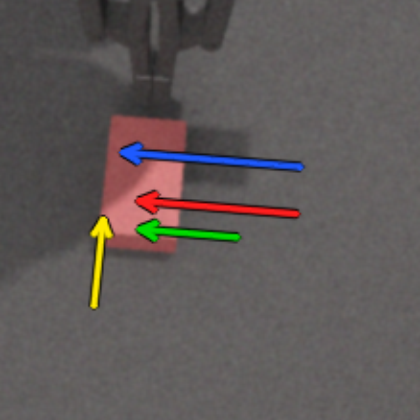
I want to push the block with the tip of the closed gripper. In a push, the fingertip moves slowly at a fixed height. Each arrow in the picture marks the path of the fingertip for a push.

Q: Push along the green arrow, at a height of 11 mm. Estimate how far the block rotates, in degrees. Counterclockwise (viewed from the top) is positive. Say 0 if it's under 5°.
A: -33
